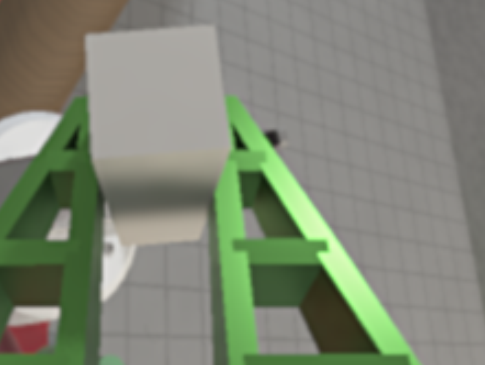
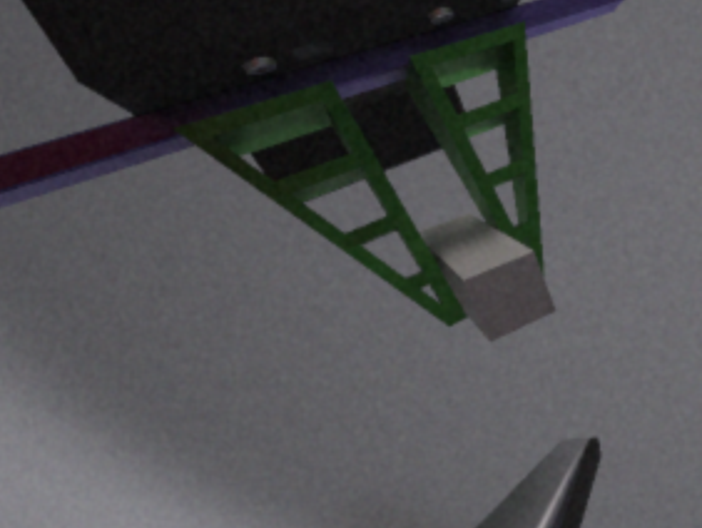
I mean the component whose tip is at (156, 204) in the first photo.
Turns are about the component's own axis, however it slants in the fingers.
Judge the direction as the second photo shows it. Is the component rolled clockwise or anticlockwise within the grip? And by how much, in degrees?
Clockwise, 5°
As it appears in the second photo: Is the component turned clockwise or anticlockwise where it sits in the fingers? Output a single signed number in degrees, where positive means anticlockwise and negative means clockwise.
-5
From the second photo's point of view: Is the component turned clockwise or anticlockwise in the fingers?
Clockwise
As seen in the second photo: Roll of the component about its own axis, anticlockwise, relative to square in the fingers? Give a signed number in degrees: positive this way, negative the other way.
-5
